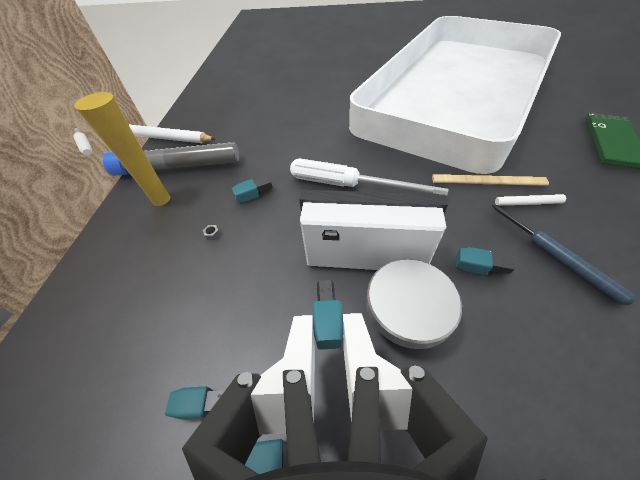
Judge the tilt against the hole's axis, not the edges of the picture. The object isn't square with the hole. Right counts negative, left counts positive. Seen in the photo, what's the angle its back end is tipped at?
-9°
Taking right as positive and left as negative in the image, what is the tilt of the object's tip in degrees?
-9°
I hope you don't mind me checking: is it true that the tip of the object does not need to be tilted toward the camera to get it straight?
No
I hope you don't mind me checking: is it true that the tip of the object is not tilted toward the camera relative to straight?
Yes
